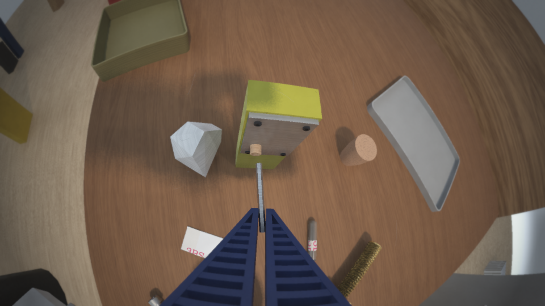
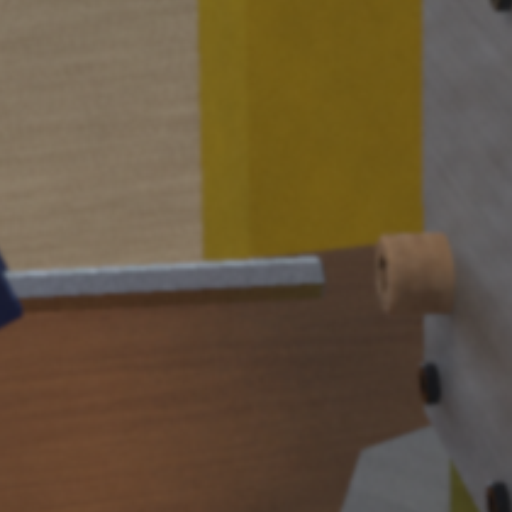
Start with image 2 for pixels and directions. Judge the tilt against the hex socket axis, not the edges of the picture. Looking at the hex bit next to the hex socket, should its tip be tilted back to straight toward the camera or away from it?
Its tip should be tilted back toward the camera.
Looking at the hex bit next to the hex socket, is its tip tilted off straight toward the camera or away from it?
Its tip is tilted off away from the camera.
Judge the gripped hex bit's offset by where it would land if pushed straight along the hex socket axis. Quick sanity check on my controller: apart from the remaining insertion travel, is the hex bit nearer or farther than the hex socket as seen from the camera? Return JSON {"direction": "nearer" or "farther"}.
{"direction": "nearer"}
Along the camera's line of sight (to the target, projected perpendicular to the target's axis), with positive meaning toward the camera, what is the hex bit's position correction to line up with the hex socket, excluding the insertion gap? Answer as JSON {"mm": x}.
{"mm": -2.5}
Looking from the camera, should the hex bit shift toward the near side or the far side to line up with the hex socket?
Far side
